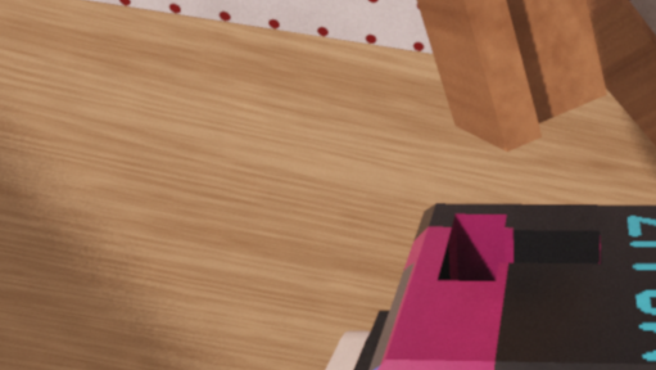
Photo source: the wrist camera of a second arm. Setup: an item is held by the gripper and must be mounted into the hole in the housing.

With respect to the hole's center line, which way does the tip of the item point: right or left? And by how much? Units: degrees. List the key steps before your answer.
Tip at x=537, y=113
10 mm back along its center line: x=517, y=38
If it were straight, that would be at x=537, y=35
The difference has a component of 19.6 px left
At about 8.01 px/mm, that's 19.6 / 8.01 = 2.4 mm
Its back end leans asin(2.4 / 10) = 14° that way, so its tip points right
Answer: 14° right

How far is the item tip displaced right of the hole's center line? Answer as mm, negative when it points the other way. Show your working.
Tip at x=537, y=113, hole at x=523, y=245
Gap along the axis ≈ 11.8 mm
Pushed straight in, it lands at x=537, y=198
Its miss has a component of 14.4 px right
Scale that way ≈ 7.69 px/mm
Offset = 14.4 / 7.69 = 1.9 mm
Answer: 1.9

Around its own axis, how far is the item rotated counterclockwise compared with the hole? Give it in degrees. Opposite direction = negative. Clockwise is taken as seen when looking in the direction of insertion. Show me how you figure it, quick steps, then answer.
Across its tip, its midline runs from x=479, y=138 to x=593, y=90
Matched to the hole, that would run from x=474, y=129 to x=601, y=98
So it's rolled about 29° counterclockwise
Answer: 29

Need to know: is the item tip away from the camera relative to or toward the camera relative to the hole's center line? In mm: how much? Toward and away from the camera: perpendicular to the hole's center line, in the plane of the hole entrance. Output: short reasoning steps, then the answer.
Tip at x=537, y=113, hole at x=523, y=245
Gap along the axis ≈ 11.8 mm
Pushed straight in, it lands at x=537, y=198
Its miss has a component of 46.9 px away from the camera
Scale that way ≈ 3.15 px/mm
Offset = 46.9 / 3.15 = 14.9 mm
Answer: 14.9 mm away

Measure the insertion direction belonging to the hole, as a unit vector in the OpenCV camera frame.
[0.01, 0.85, 0.52]

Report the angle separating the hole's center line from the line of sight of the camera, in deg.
65

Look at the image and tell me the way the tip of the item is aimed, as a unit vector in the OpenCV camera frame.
[0.26, 0.82, 0.50]
